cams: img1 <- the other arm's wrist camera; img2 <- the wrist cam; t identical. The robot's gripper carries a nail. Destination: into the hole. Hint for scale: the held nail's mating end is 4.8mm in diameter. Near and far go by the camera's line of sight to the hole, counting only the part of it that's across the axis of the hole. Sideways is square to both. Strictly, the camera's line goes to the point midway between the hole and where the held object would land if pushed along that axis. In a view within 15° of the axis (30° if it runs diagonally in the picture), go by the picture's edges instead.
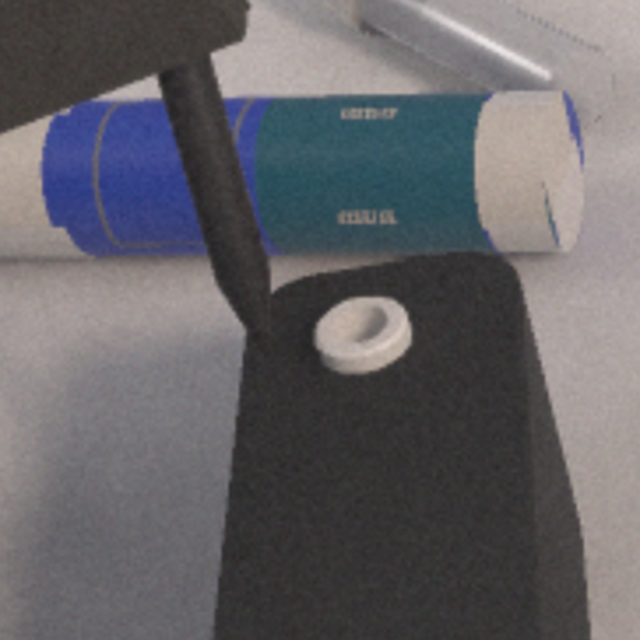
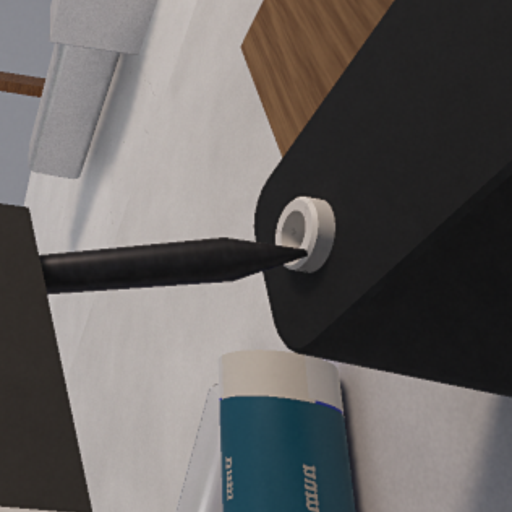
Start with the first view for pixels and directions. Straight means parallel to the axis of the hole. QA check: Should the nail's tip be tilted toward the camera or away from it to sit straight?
The tip should be tilted 25° away from the camera.

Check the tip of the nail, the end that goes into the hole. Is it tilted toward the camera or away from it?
Toward the camera

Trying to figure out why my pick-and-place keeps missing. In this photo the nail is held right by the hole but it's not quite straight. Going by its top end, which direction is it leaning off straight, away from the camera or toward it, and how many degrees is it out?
Away from the camera, 25°

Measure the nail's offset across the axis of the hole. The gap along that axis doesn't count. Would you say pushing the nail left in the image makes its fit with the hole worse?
Yes

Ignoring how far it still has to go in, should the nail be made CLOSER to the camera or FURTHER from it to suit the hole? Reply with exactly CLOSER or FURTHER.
FURTHER

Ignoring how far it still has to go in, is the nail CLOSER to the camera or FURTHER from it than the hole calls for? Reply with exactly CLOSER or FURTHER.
CLOSER
